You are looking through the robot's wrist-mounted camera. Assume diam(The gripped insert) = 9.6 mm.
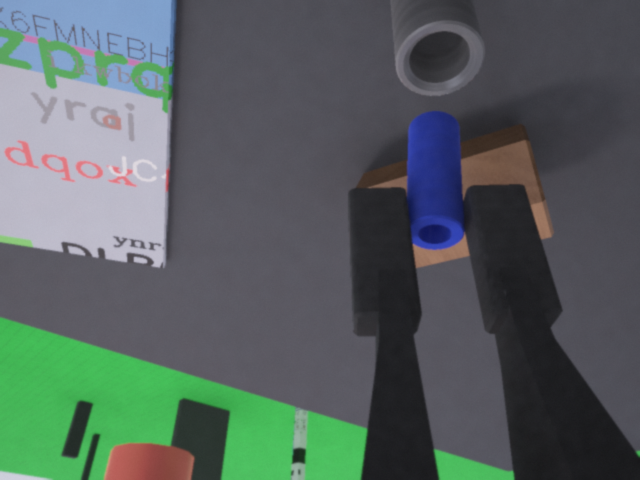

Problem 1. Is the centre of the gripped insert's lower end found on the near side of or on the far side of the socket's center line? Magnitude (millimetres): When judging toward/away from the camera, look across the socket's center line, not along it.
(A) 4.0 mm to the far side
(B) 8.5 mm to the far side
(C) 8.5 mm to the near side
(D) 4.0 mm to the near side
B
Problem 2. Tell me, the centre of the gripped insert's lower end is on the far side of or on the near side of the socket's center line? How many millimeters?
8.5 mm to the far side
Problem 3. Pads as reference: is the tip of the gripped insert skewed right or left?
right
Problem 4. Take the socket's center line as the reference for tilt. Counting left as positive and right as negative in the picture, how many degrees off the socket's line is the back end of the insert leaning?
5°
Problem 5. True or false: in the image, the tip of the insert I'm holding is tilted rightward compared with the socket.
True
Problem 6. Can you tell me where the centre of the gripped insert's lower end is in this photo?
(433, 130)
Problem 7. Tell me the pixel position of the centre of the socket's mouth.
(439, 61)
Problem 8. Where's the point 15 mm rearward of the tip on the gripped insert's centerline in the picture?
(434, 188)
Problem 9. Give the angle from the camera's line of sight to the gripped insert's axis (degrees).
43
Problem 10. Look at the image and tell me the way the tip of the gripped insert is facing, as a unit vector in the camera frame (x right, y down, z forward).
[0.12, -0.81, 0.57]
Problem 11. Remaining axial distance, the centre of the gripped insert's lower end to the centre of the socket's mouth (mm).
9.0 mm
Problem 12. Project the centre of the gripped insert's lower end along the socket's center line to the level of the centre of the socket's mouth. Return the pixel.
(429, 99)
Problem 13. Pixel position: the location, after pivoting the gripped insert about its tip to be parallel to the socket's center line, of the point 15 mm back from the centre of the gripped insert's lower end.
(441, 188)
